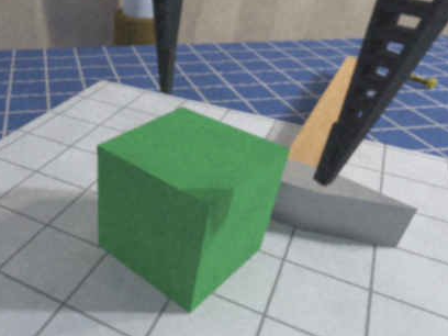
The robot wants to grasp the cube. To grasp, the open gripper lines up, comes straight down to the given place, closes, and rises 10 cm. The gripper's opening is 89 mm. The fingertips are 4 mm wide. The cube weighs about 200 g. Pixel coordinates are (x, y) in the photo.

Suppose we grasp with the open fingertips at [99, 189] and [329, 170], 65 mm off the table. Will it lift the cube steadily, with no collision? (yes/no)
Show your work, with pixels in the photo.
Way in: clear.
Between the pads: nothing. They close 5 mm short of it.
Answer: no
